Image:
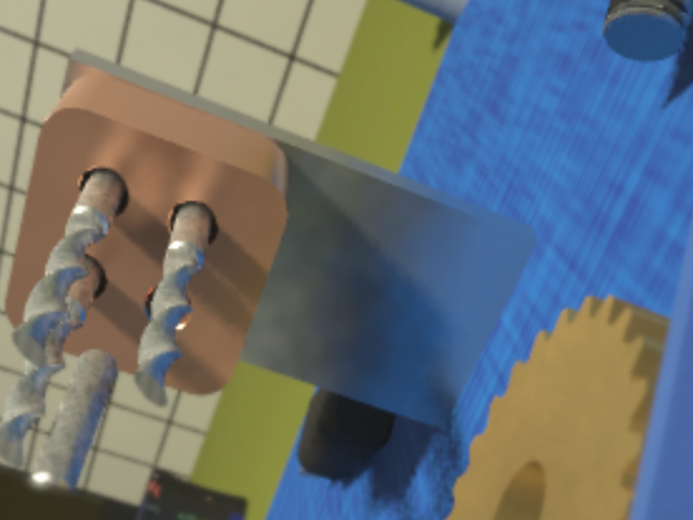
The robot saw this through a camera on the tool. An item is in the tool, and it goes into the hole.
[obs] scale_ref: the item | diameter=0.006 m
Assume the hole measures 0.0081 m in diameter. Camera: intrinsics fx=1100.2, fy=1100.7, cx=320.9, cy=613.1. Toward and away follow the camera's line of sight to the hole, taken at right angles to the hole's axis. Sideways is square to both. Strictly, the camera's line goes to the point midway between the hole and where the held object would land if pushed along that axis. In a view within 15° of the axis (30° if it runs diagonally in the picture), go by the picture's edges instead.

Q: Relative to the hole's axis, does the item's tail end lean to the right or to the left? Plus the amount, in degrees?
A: left, 1°

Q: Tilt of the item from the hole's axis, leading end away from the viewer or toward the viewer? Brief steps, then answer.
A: If it were straight, the item would be seen about 28° from end-on
It's seen about 31° from end-on
Its tail end leans 31 - 28 = 3° away from the viewer, so its leading end points toward the viewer
Answer: toward

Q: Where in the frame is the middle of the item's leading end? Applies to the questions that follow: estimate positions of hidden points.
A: (98, 364)

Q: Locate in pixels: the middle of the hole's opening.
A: (168, 307)

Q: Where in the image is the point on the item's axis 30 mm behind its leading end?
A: (57, 470)

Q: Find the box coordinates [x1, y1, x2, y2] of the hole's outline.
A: [146, 285, 190, 328]

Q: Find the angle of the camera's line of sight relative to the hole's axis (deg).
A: 24°

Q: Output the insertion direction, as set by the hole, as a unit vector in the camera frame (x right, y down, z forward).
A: [0.00, -0.63, 0.78]

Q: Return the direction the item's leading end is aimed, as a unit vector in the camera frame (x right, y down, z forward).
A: [0.03, -0.65, 0.76]

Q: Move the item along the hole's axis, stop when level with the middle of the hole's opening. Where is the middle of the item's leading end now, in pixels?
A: (124, 290)
